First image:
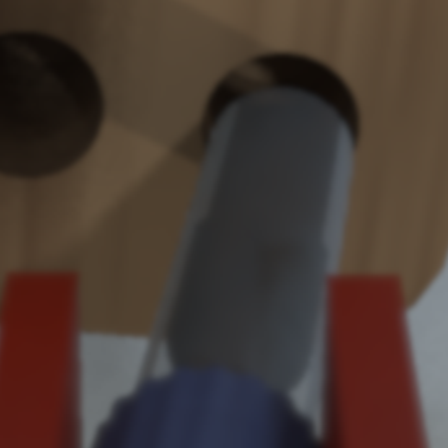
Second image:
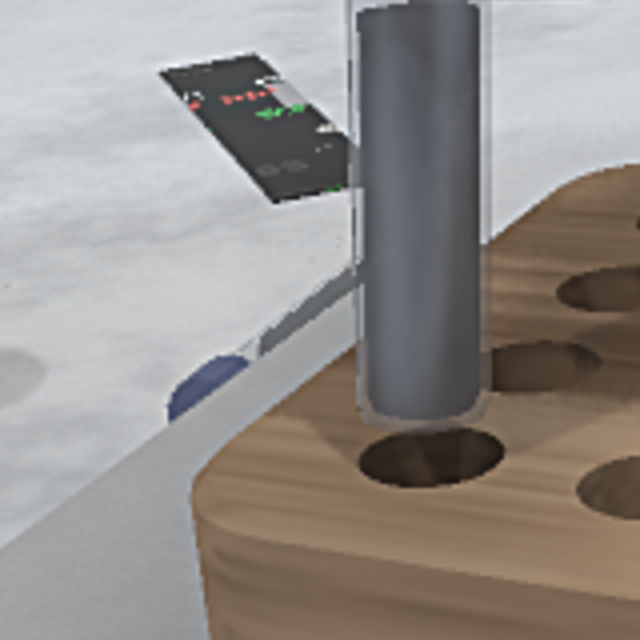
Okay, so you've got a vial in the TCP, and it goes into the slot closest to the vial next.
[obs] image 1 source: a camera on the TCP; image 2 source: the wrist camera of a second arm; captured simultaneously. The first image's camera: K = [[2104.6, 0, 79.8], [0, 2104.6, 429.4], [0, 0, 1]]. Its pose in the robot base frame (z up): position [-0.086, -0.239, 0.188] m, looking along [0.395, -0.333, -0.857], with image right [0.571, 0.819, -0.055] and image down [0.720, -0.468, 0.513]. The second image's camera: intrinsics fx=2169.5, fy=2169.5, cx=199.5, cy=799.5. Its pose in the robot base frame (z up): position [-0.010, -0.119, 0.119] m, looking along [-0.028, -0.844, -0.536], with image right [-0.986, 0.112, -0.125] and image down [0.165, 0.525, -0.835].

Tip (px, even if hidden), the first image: [281, 151]
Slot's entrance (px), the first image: [280, 127]
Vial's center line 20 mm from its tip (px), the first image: [252, 280]
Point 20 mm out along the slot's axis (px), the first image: [289, 255]
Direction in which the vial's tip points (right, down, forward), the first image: [0.17, -0.50, 0.85]
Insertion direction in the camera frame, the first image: [0.05, -0.51, 0.86]
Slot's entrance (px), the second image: [431, 456]
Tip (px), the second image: [423, 415]
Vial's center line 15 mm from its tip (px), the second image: [420, 209]
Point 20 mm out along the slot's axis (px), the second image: [411, 191]
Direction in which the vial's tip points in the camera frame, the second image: [0.06, 0.89, 0.46]
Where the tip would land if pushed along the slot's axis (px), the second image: [426, 456]
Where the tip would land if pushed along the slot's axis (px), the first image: [280, 132]
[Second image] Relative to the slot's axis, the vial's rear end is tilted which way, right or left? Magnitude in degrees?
Right, 3.4°
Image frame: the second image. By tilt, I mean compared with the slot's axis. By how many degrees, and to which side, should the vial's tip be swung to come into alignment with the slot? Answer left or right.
3.4 degrees, right
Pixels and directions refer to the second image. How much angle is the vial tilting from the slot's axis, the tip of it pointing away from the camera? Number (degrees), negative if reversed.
-5.6
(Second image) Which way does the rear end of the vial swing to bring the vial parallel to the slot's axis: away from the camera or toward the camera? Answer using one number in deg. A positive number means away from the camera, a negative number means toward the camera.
-5.6
